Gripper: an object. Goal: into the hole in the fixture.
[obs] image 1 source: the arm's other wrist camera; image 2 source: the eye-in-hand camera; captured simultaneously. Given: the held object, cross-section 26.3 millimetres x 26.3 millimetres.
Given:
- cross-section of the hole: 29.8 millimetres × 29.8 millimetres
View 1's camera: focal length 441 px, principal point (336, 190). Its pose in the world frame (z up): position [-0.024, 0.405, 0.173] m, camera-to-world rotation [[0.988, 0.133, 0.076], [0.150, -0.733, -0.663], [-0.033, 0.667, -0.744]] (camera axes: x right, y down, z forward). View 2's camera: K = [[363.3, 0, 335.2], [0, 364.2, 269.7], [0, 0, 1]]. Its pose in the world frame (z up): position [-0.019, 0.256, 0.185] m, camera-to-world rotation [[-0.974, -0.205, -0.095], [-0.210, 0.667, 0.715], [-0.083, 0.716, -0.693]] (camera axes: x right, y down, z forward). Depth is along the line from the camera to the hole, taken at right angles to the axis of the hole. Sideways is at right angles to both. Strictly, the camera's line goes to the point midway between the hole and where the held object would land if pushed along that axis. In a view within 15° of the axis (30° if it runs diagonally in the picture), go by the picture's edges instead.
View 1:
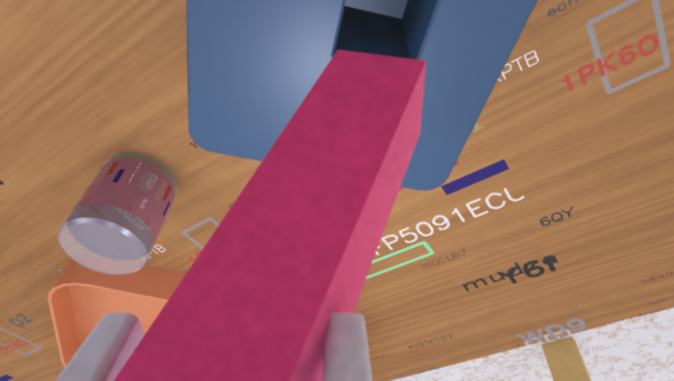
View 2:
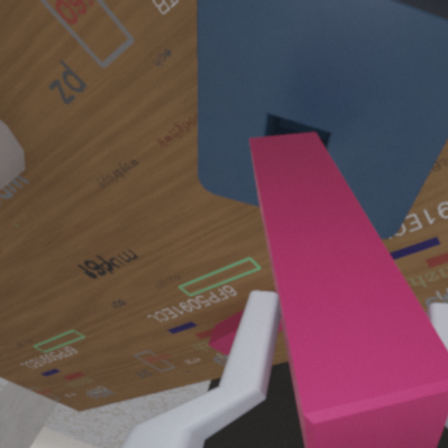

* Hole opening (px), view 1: (385, 23)
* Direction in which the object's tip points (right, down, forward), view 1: [0.35, -0.71, 0.61]
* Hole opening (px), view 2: (293, 153)

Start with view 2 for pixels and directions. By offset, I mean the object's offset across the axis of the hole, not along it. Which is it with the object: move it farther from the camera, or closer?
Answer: Move it farther from the camera, 9.8 mm.
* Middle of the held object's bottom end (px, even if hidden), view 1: (381, 91)
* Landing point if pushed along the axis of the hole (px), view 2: (296, 134)
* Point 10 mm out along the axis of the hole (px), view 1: (386, 35)

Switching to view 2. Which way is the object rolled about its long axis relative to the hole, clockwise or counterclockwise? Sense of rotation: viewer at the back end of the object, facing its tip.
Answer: Counterclockwise
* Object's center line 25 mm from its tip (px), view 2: (295, 193)
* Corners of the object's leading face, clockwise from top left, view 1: (343, 51), (422, 61), (417, 127), (347, 115)
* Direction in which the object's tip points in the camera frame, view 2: [-0.25, -0.62, 0.74]
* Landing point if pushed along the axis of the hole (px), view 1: (378, 51)
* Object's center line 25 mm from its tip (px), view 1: (355, 143)

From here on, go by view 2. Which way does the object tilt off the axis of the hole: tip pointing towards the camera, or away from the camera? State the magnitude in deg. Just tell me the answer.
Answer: 13 degrees away

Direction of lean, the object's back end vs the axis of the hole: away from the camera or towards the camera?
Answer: Towards
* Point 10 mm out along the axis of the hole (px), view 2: (289, 163)
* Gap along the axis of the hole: 28.7 mm
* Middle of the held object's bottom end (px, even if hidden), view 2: (285, 165)

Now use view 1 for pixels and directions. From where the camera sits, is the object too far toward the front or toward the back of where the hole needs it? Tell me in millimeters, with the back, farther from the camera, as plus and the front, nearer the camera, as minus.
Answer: +9.4 mm

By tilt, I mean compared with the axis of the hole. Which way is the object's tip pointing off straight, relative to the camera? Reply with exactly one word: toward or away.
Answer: toward

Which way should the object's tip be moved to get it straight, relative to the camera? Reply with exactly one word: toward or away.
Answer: away
